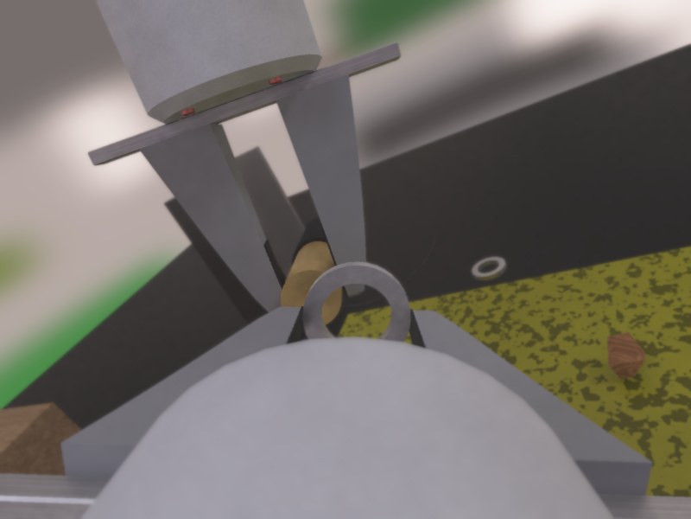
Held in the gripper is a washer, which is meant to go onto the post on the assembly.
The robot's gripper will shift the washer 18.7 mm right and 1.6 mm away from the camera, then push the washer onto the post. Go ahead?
No. That move goes the wrong way. Swing the washer's rear end 3° right, pivoting on its leading end. Shift the washer 18.7 mm left and 1.6 mm away from the camera. Then guide it straight on.
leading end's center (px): (356, 312)
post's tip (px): (311, 299)
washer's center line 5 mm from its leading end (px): (356, 317)
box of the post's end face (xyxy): [280, 270, 341, 327]
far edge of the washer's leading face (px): (353, 360)
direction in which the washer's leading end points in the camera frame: [0.02, -0.23, 0.97]
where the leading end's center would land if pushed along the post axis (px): (355, 298)
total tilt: 3°
